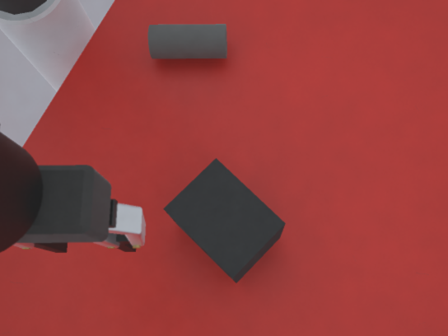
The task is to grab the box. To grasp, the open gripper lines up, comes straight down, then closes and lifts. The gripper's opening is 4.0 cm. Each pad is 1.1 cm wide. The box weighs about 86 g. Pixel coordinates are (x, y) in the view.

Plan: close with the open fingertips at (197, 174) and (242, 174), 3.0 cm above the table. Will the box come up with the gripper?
No
